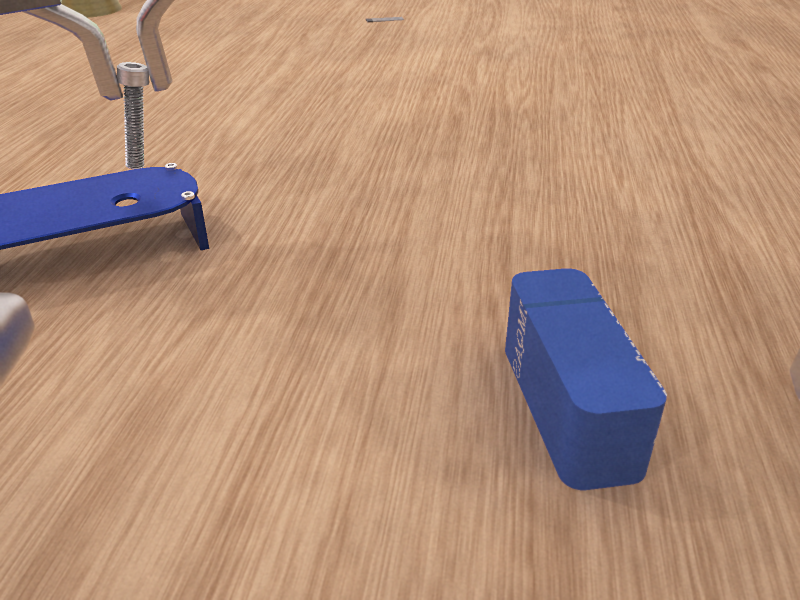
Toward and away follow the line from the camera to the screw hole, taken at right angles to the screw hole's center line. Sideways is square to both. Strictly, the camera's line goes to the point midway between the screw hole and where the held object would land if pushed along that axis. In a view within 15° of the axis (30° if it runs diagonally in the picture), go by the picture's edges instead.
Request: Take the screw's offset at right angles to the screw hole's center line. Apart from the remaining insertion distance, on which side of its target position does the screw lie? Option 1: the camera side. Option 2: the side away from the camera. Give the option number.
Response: 2
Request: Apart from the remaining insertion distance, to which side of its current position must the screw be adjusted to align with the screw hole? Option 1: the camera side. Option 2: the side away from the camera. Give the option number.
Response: 1
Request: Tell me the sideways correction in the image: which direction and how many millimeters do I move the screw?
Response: Left, 5.1 mm
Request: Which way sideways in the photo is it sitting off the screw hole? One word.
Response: right
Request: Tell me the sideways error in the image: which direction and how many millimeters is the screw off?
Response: Right, 5.1 mm
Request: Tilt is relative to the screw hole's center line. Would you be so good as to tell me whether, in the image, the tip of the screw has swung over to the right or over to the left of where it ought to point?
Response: It has swung 10.5° over to the left.
